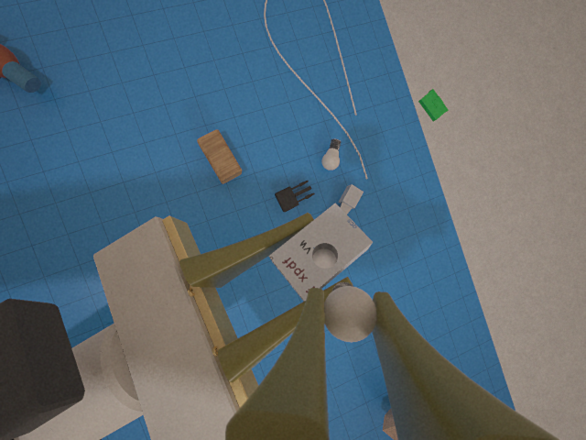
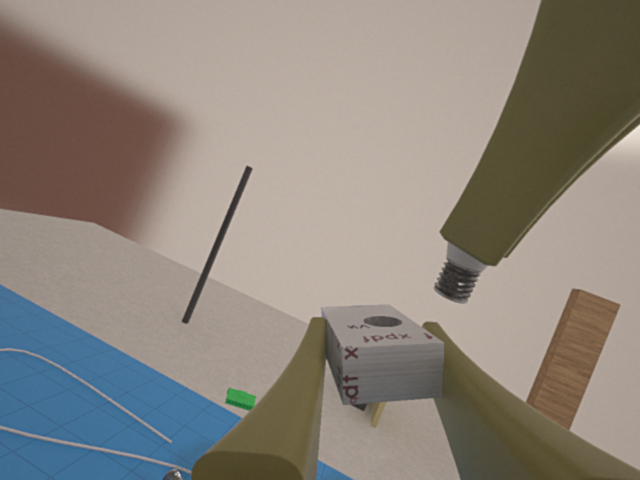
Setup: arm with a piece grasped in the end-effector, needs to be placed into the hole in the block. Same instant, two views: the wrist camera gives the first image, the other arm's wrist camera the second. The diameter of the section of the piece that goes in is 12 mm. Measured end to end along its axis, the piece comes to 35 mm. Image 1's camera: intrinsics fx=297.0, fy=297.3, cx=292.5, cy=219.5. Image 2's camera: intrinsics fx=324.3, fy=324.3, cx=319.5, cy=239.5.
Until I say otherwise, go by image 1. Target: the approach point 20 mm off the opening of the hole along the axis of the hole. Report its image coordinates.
(326, 245)
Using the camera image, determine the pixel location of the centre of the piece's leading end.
(343, 294)
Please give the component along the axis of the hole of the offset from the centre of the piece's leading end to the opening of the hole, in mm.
10.0
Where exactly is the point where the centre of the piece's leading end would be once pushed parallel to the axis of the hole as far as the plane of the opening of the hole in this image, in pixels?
(341, 296)
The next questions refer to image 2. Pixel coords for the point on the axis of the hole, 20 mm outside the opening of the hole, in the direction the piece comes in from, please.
(382, 264)
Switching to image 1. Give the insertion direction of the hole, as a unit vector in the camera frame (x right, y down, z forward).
[0.06, 0.34, 0.94]
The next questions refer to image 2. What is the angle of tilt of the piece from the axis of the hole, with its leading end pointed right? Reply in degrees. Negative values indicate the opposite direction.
-21
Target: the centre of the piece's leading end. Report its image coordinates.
(449, 295)
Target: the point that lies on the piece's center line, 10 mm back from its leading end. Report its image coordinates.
(461, 268)
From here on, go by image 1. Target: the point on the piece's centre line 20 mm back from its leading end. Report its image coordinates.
(348, 308)
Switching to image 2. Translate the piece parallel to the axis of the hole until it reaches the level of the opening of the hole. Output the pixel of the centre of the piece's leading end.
(449, 324)
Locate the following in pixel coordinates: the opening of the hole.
(382, 321)
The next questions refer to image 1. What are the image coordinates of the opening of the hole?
(325, 255)
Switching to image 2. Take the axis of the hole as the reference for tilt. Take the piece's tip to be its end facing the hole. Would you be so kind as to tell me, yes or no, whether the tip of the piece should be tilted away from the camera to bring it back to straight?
No
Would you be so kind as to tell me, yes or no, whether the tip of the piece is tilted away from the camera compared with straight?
Yes
